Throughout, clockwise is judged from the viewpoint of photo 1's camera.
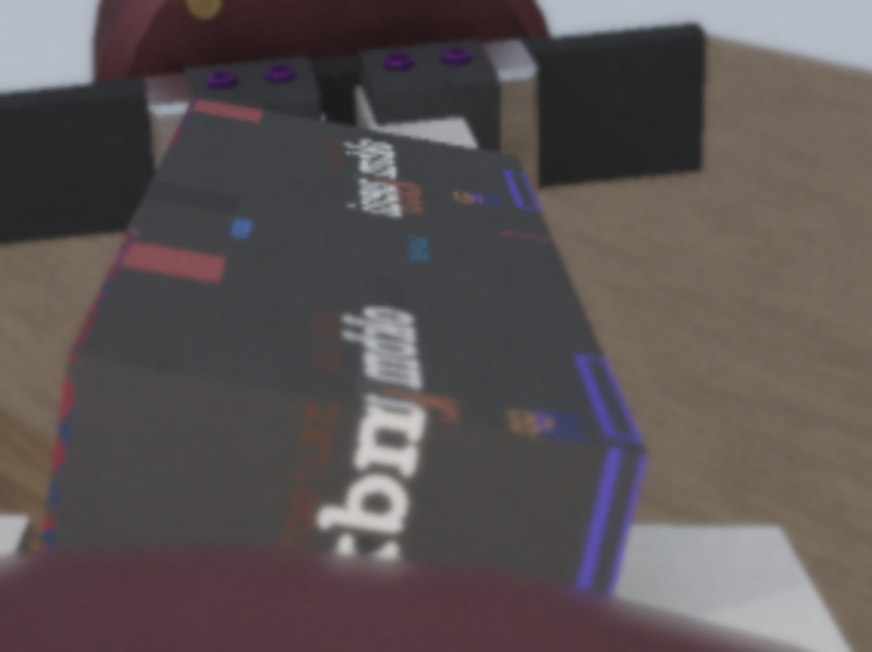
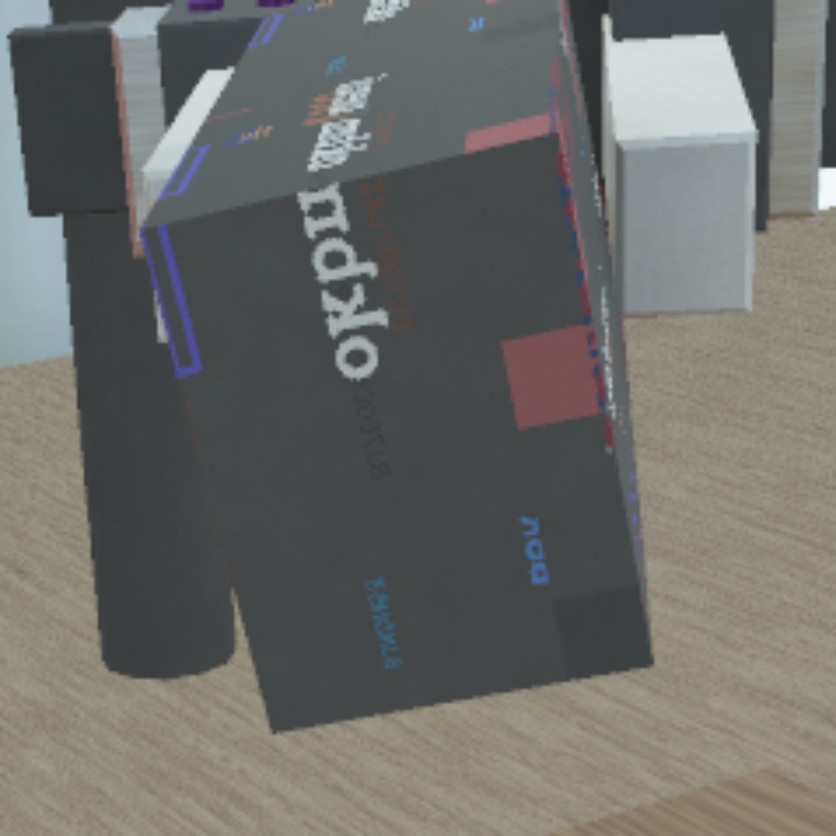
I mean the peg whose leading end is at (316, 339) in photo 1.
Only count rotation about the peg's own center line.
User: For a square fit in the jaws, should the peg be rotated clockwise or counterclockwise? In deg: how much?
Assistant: Counterclockwise, 9 degrees

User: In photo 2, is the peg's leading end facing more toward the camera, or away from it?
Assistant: Toward
